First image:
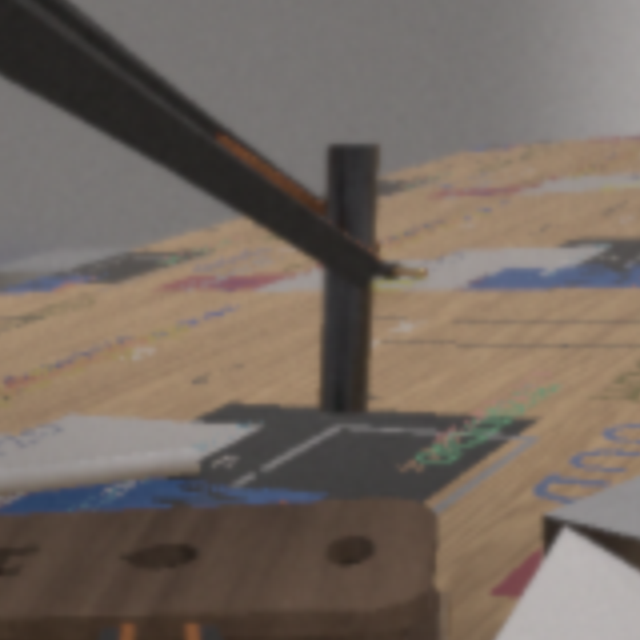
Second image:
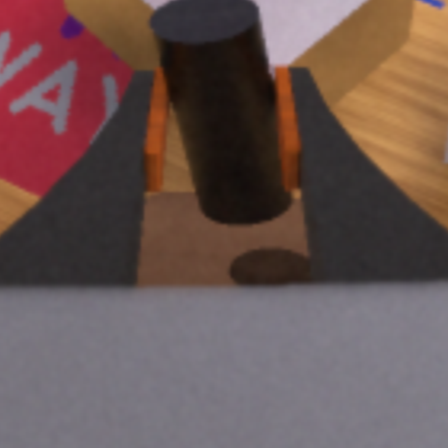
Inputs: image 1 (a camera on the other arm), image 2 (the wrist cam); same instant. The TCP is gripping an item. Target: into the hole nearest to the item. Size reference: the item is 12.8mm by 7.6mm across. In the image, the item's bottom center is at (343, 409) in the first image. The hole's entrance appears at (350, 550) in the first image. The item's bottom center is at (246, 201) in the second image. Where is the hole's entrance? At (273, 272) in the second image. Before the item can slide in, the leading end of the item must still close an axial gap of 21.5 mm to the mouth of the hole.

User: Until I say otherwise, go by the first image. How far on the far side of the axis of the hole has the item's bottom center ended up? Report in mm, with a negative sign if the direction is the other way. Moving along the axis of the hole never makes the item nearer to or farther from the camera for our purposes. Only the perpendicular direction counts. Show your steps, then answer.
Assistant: The first image: bottom at (343, 409), hole at (350, 550)
The second image: bottom at (246, 201), hole at (273, 272)
Let g be the gap along the axis, d the offset away from the first image's camera, and s the offset to the right in the first image
s ≈ 0.3 mm
In the first image it looks 21.6 mm out along the axis: 0.94 g + 0.35 d = 21.6
In the second image it looks -4.2 mm across the axis (right is positive): -0.99 d - 0.11 s = -4.2
Solving: g = 21.4 mm, d = 4.2 mm
Final answer: +4.2

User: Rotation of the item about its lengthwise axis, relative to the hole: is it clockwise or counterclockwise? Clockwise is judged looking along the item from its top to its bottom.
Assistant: Counterclockwise

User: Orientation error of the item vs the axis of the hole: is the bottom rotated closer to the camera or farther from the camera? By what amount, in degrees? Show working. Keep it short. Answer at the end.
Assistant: If it were straight, the item would be seen about 76° from end-on
It's seen about 83° from end-on
Its top leans 83 - 76 = 7° farther from the camera, so its bottom points closer to the camera
Final answer: 7 degrees closer

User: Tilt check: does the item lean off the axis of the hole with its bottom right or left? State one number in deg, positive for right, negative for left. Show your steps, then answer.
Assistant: Bottom at (343, 409)
30 mm back along its center line: (351, 203)
If it were straight, that would be at (330, 206)
The difference has a component of 20.7 px right
At about 6.98 px/mm, that's 20.7 / 6.98 = 3.0 mm
Its top leans asin(3.0 / 30) = 6° that way, so its bottom points left
Final answer: -6

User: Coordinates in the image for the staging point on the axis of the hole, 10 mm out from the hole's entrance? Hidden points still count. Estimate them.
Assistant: (346, 489)

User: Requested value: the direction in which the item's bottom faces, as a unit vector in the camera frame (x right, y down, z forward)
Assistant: [0.01, 0.96, 0.27]

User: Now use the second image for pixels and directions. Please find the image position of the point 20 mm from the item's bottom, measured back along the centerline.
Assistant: (225, 111)

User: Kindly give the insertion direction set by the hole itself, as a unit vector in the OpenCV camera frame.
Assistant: [0.02, 0.56, 0.83]

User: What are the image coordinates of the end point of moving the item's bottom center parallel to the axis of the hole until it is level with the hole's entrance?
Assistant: (245, 271)

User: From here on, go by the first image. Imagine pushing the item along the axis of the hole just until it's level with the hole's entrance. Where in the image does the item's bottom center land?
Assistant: (351, 541)
